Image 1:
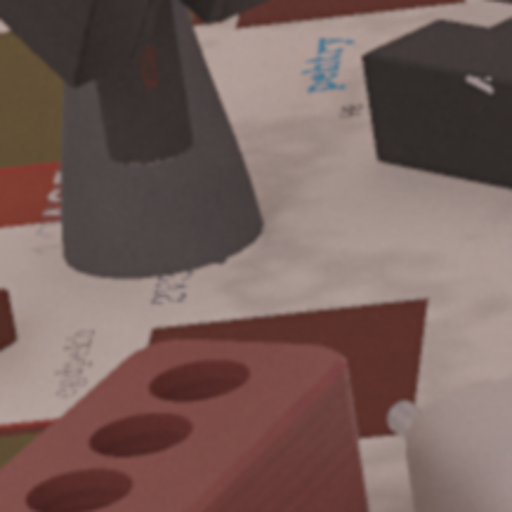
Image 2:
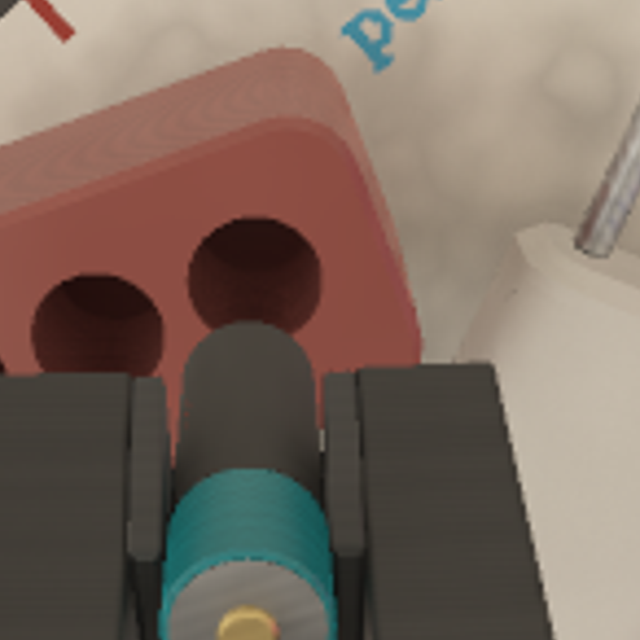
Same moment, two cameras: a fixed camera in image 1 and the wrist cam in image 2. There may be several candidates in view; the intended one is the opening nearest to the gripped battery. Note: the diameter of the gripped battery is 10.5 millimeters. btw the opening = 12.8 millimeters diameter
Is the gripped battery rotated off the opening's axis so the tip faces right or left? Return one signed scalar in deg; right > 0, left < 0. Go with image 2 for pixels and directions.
-0.2
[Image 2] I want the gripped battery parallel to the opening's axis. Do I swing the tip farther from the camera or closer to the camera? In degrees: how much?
0.0°
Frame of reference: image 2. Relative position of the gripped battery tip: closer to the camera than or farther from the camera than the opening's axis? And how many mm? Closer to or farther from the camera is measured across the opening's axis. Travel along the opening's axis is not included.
closer, 1 mm
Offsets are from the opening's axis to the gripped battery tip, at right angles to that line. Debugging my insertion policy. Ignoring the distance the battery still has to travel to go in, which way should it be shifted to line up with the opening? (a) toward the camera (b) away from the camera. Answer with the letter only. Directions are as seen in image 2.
b
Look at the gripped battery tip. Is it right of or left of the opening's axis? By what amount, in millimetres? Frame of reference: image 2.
left, 1 mm
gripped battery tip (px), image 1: [151, 150]
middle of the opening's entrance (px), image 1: [199, 380]
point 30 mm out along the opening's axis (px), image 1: [160, 153]
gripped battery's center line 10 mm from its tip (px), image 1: [138, 72]
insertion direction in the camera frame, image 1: [0.13, 0.92, 0.37]
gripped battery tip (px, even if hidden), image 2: [248, 382]
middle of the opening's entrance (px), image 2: [255, 281]
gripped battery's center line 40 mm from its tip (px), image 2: [248, 601]
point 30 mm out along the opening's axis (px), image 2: [254, 391]
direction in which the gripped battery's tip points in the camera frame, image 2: [-0.01, -0.06, 1.00]
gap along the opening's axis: 30 mm
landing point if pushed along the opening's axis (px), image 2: [249, 271]
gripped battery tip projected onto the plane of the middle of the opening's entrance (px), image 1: [190, 380]
